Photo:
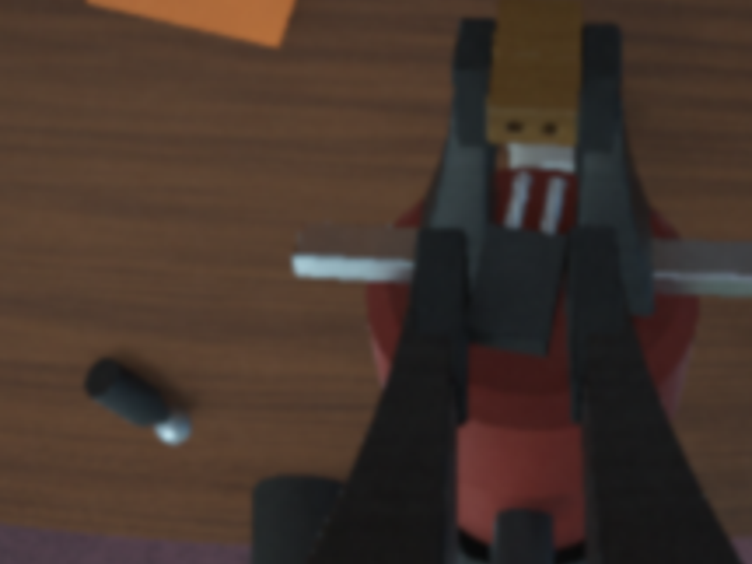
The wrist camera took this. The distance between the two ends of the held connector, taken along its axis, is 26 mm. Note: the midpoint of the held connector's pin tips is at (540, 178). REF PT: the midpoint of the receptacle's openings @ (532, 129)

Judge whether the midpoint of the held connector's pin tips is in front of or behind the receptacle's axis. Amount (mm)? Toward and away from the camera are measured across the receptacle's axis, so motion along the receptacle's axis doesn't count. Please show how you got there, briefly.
Tip at (540, 178), receptacle at (532, 129)
Gap along the axis ≈ 6.5 mm
Pushed straight in, it lands at (542, 143)
Its miss has a component of 13.5 px away from the viewer
Scale that way ≈ 4.26 px/mm
Offset = 13.5 / 4.26 = 3.2 mm
=> Behind, 3.2 mm
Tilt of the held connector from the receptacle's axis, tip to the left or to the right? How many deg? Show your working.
Tip at (540, 178)
20 mm back along its center line: (514, 303)
If it were straight, that would be at (534, 299)
The difference has a component of 19.4 px to the left
At about 7.45 px/mm, that's 19.4 / 7.45 = 2.6 mm
Its rear end leans asin(2.6 / 20) = 7° that way, so its tip points to the right
=> Right, 7 degrees
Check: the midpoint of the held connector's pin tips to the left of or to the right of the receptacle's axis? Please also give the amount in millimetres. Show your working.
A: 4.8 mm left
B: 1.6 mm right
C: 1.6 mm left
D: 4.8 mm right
Tip at (540, 178), receptacle at (532, 129)
Gap along the axis ≈ 6.5 mm
Pushed straight in, it lands at (542, 143)
Its miss has a component of 10.9 px to the right
Scale that way ≈ 6.77 px/mm
Offset = 10.9 / 6.77 = 1.6 mm
=> B
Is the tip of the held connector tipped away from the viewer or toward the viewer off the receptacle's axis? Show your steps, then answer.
If it were straight, the held connector would be seen about 54° from end-on
It's seen about 59° from end-on
Its rear end leans 59 - 54 = 5° away from the viewer, so its tip points toward the viewer
=> Toward
